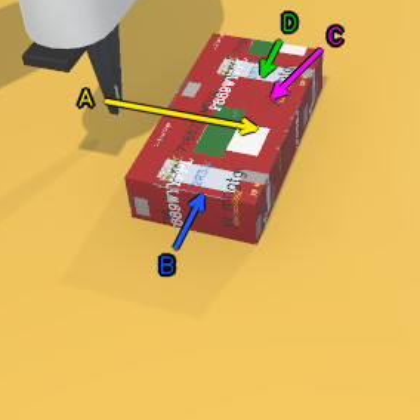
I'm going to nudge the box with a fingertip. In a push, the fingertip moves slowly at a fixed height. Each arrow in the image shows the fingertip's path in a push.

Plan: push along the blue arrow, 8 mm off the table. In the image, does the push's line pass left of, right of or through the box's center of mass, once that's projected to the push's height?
Through it

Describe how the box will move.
It slides along with almost no turn.
